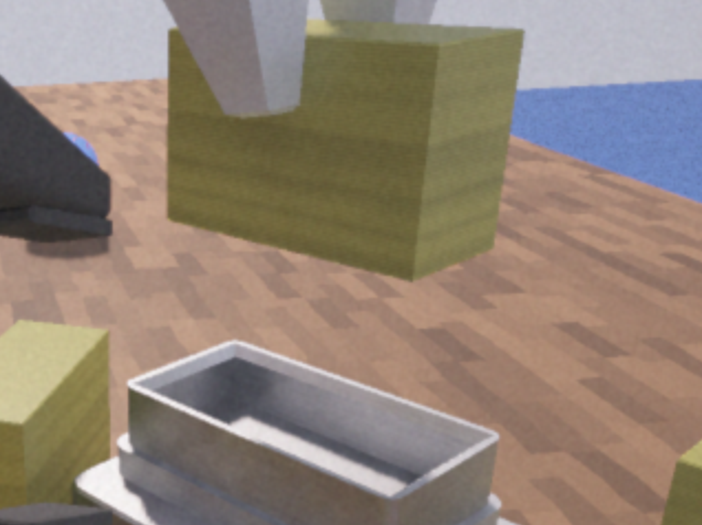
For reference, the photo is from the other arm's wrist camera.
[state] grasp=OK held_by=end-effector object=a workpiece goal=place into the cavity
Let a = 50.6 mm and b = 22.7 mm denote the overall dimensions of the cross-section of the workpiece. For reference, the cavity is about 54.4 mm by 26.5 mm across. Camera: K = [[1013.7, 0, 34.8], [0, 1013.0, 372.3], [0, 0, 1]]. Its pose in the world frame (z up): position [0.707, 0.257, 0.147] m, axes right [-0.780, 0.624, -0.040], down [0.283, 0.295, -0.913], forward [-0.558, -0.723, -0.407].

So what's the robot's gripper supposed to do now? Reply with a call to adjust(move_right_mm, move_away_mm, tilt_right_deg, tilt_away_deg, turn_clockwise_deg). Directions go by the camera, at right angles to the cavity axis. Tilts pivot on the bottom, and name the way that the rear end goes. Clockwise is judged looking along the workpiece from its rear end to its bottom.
adjust(-0.8, -0.4, 0, 0, 0)
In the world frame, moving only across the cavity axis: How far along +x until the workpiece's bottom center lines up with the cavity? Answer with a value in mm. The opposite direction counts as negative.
+1
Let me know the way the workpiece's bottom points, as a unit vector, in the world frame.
[0.00, 0.00, -1.00]
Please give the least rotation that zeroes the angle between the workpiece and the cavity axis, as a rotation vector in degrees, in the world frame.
[0, 0, 0]
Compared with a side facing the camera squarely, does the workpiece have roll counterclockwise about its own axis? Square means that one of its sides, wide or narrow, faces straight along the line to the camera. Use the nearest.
No
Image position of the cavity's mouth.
(300, 407)
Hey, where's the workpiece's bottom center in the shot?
(318, 234)
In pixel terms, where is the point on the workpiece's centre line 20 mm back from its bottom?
(327, 116)
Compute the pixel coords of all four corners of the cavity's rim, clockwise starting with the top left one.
(146, 383), (235, 347), (477, 434), (387, 487)
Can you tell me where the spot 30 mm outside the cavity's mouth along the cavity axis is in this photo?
(312, 251)
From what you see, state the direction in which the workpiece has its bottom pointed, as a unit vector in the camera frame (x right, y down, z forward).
[0.04, 0.91, 0.40]
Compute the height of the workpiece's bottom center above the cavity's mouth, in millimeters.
33
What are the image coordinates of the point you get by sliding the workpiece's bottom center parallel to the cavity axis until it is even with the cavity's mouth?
(305, 406)
